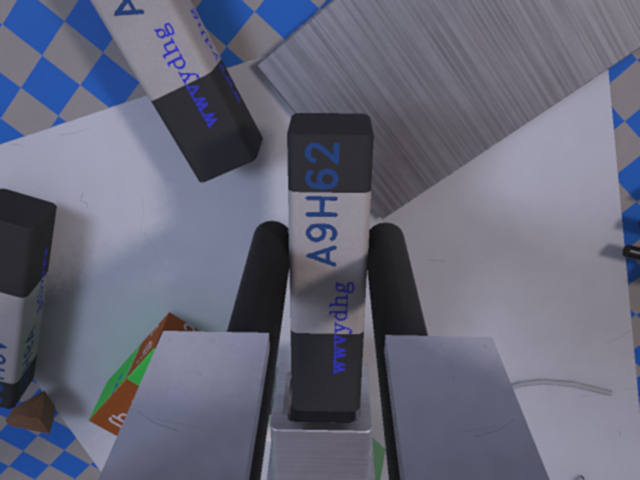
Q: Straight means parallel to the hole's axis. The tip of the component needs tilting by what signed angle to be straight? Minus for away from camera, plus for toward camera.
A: -2°

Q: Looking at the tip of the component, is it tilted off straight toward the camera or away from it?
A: Toward

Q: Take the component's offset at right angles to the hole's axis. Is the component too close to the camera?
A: Yes.

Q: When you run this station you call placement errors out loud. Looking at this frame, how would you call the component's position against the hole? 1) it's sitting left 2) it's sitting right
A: 2

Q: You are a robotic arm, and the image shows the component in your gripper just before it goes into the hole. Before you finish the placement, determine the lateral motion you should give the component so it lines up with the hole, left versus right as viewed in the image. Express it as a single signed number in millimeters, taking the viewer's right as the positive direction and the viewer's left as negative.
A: -1.4 mm

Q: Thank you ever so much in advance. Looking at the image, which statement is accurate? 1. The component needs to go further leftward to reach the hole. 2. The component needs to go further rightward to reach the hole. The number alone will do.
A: 1
